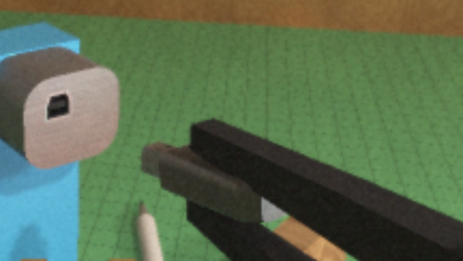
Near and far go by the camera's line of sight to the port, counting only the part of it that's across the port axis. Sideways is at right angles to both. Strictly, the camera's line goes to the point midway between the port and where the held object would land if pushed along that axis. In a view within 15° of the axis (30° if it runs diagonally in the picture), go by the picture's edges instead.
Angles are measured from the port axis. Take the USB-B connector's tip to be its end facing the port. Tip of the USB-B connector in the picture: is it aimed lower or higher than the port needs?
lower
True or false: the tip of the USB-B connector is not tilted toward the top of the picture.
True
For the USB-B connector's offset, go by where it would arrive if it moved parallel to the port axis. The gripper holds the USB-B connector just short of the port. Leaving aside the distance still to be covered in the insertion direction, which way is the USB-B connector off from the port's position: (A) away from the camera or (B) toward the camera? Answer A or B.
A
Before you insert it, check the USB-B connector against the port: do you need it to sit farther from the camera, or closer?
Closer
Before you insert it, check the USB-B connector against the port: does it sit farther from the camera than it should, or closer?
Farther
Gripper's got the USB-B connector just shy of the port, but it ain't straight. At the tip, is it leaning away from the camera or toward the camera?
Away
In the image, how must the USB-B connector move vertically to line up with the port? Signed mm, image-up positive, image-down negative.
-2 mm
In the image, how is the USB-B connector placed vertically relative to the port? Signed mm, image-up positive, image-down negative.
+2 mm
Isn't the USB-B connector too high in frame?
Yes
